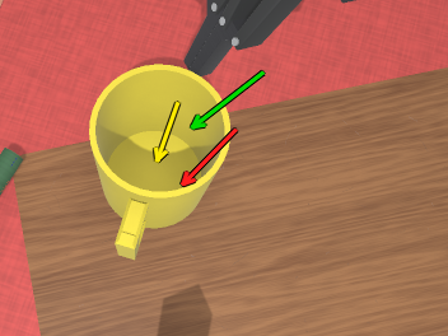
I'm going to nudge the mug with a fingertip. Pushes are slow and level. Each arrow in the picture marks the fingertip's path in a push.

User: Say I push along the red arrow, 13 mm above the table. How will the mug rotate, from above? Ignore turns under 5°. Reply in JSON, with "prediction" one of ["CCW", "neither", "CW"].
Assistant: {"prediction": "CW"}
